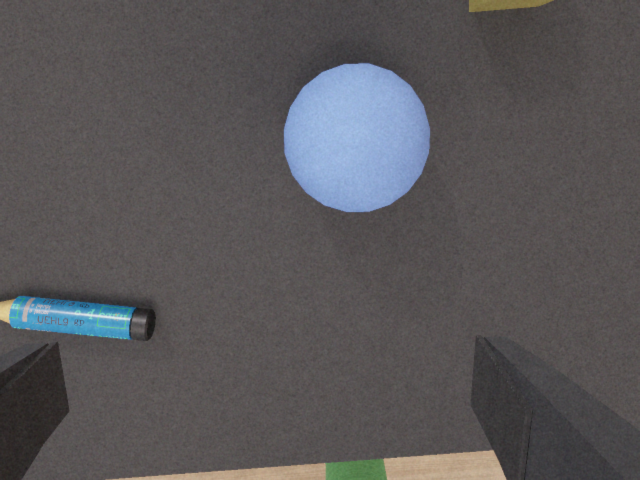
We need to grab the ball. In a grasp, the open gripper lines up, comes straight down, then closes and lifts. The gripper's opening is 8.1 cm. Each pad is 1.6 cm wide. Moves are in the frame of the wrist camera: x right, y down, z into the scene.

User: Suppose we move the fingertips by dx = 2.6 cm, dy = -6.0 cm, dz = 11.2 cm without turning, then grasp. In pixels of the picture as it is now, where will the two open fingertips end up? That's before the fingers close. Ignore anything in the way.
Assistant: [262, 160] and [454, 158]

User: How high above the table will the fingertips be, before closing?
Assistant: 3.8 cm

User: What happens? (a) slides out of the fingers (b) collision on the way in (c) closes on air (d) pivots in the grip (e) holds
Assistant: e

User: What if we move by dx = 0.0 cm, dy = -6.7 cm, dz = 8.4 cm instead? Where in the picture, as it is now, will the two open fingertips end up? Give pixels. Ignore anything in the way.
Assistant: [180, 128] and [403, 126]
